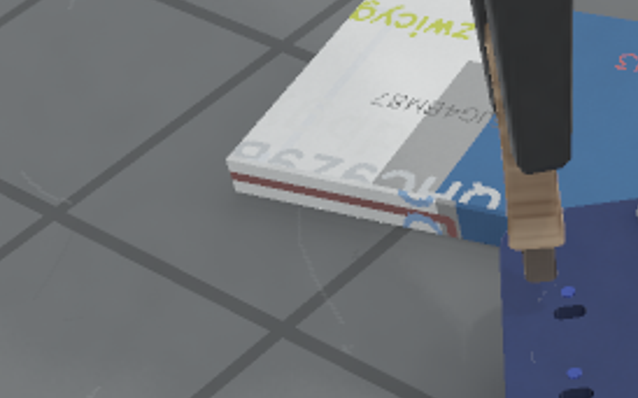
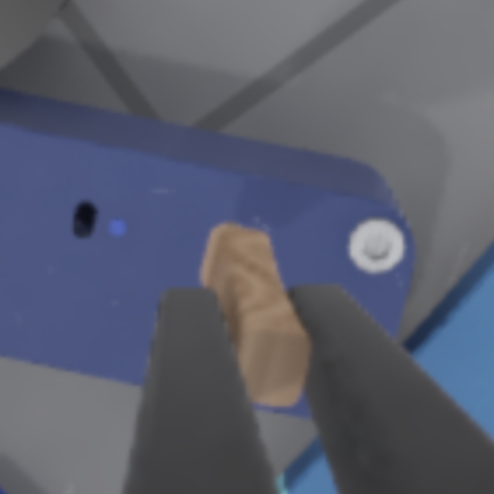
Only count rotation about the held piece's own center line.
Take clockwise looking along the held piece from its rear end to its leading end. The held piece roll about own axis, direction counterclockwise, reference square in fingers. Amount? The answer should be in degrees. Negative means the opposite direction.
-12

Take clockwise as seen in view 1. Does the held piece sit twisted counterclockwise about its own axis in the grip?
no
